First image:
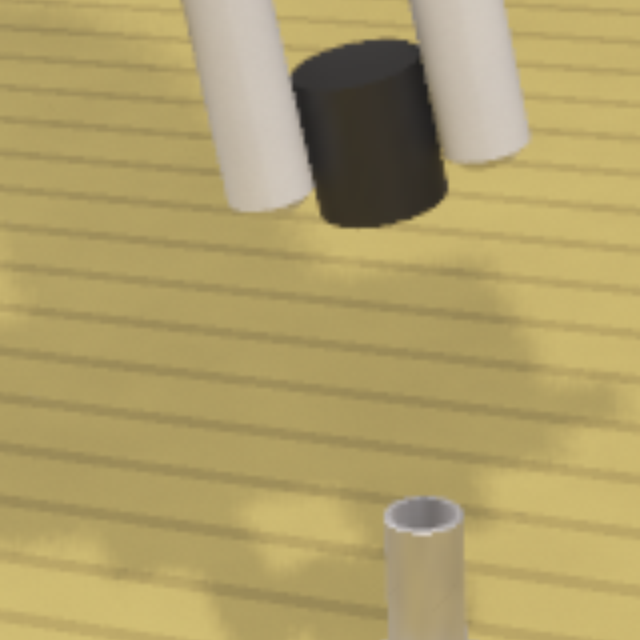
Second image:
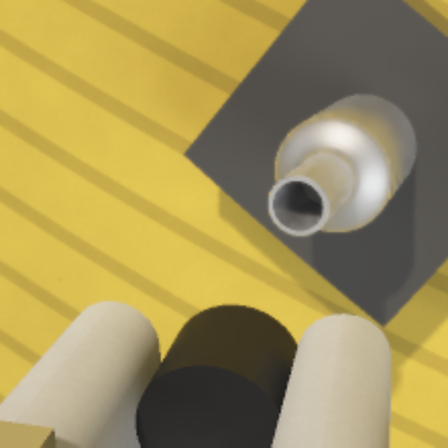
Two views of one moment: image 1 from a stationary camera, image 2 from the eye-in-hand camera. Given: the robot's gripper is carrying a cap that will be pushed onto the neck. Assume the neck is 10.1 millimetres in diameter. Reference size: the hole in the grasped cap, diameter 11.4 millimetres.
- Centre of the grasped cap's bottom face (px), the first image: (384, 202)
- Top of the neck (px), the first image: (423, 513)
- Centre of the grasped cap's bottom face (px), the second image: (237, 363)
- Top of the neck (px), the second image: (297, 206)
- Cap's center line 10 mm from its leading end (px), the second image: (223, 397)
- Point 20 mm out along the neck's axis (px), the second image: (260, 239)
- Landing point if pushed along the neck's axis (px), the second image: (313, 273)
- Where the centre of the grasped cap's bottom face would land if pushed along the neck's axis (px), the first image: (395, 475)

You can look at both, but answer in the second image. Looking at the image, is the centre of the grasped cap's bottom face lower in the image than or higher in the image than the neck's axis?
Lower

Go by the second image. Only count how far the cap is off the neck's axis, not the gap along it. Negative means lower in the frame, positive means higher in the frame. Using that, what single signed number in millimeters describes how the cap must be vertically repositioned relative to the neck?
+11.1 mm

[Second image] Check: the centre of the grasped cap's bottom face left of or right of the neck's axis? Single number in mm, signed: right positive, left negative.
2.3

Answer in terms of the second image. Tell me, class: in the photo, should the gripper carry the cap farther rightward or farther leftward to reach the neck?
It should carry it farther leftward.

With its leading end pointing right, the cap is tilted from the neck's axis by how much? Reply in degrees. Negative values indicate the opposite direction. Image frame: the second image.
-9

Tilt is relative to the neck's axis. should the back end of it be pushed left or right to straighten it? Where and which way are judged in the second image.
left

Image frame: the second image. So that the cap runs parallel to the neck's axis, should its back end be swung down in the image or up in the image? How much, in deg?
1° up

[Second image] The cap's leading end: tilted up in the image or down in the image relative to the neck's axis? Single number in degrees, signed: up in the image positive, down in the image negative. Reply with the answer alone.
1

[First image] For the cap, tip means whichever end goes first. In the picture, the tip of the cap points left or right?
right

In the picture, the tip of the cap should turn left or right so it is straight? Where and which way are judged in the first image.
left
